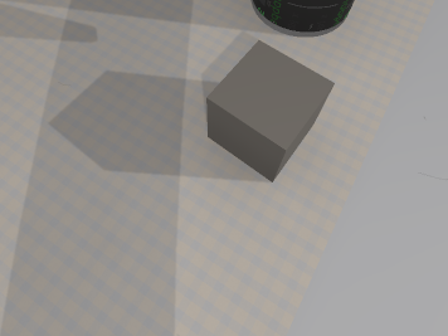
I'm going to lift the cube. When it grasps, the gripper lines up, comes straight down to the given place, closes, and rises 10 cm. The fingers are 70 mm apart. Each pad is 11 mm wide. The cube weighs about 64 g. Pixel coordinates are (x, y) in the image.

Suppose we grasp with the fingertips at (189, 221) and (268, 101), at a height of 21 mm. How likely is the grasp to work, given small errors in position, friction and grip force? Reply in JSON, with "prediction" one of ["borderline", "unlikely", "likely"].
{"prediction": "unlikely"}
